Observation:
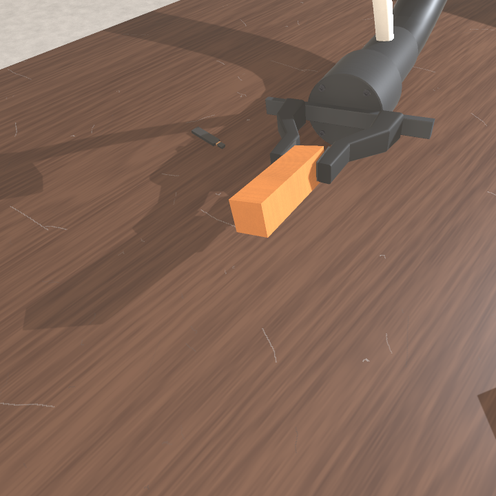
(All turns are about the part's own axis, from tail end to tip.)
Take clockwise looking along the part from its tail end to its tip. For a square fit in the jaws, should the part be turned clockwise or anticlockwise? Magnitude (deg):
anticlockwise, 9°
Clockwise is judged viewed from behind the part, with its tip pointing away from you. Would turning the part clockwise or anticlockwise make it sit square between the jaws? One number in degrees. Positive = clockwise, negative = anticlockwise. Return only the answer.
-9
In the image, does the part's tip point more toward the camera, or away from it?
toward
